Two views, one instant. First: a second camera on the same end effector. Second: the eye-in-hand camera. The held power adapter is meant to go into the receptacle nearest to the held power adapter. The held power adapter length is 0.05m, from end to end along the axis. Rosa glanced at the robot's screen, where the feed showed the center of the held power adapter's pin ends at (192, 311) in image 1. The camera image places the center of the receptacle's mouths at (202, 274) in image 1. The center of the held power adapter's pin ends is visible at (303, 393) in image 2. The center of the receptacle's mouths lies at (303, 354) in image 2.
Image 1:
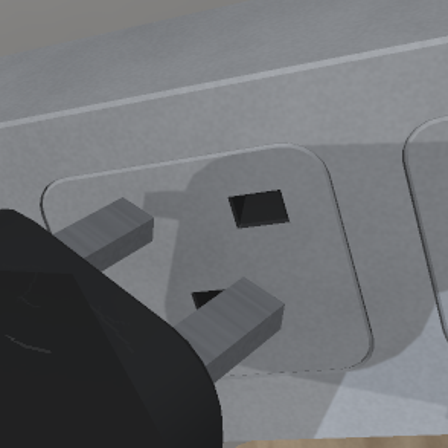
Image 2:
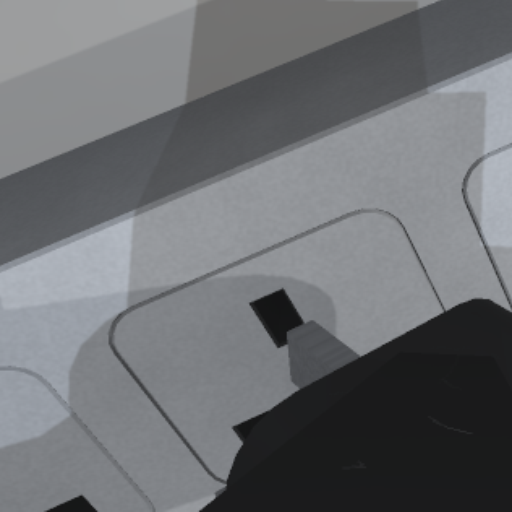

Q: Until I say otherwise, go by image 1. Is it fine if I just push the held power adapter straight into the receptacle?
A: No. Tilt the held power adapter's back end 31° right and 7° toward the camera, pivoting on its tip. Turn it 22° counterclockwise, as seen from its back end. Then guide it straight in.
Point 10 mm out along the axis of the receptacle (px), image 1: (190, 319)
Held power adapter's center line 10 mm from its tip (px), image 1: (141, 347)
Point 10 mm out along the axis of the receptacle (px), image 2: (303, 401)
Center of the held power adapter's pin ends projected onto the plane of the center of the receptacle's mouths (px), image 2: (302, 354)
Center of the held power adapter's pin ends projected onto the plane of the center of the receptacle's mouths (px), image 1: (202, 274)
